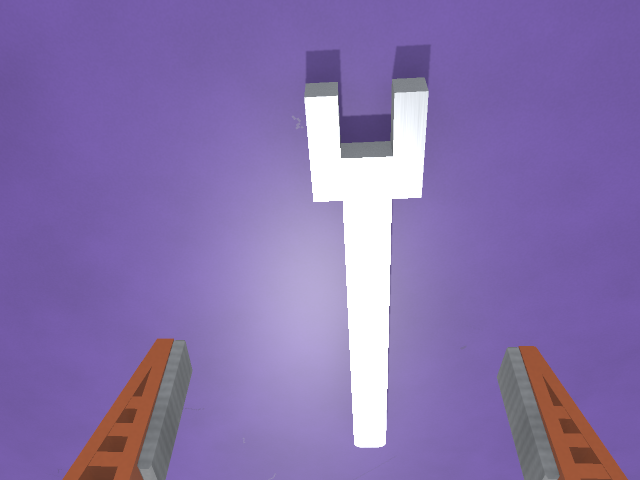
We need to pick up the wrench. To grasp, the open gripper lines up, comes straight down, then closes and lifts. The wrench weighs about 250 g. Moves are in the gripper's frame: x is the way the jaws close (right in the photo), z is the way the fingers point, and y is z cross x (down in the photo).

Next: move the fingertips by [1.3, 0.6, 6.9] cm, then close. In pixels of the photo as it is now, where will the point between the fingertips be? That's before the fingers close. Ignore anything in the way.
[382, 193]

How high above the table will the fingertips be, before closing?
1.3 cm

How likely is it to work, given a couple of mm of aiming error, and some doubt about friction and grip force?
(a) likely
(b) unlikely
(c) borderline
b
